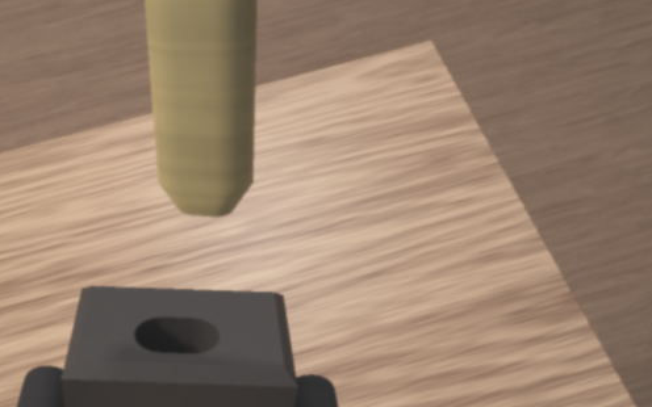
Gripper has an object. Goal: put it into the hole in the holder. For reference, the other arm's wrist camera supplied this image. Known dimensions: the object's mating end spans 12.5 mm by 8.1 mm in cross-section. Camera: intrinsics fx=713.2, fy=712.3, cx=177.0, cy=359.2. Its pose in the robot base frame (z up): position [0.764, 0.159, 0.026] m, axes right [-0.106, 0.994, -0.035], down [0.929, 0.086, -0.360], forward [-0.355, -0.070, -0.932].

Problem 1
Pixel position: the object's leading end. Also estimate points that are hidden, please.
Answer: (206, 207)

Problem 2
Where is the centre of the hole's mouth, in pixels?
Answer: (177, 334)

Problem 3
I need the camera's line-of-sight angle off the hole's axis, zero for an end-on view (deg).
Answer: 52 deg

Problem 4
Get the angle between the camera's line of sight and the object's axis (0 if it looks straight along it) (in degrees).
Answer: 63 deg

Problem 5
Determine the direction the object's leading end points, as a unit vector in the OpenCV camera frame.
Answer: [0.05, 0.77, 0.63]

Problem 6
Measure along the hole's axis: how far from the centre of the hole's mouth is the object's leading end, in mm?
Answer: 24.5 mm

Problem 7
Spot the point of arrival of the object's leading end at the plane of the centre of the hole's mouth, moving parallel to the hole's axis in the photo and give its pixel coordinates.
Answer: (198, 350)

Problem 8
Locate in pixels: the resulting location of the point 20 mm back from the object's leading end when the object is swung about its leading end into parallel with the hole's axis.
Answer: (214, 50)

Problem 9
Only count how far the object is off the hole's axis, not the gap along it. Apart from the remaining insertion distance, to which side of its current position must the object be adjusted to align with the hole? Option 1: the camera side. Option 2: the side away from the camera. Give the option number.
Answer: 2

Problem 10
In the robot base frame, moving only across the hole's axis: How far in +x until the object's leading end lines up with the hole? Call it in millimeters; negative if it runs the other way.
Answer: -2.9

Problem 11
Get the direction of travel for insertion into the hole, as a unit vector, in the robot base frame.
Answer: [0.48, 0.00, -0.88]

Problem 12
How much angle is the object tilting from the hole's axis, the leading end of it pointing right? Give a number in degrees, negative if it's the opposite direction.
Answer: +4

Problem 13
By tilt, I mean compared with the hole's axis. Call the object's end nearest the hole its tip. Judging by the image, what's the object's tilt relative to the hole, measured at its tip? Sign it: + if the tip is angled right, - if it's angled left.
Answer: 4°

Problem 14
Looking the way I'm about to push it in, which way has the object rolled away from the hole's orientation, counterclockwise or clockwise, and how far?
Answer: Clockwise, 12°.

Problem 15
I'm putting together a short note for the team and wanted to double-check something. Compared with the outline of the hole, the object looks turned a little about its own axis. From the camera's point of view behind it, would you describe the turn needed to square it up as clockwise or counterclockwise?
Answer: Counterclockwise

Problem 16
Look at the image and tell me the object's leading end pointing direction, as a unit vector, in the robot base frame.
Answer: [0.49, 0.07, -0.87]

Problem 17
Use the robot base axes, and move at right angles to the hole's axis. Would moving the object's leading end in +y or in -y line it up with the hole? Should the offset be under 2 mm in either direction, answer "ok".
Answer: -y

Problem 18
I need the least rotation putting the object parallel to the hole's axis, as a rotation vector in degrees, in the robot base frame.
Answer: [-4, 0, -2]

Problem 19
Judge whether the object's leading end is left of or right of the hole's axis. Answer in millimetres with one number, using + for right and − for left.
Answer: +3.5

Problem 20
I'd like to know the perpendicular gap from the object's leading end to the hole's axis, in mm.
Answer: 5.0 mm
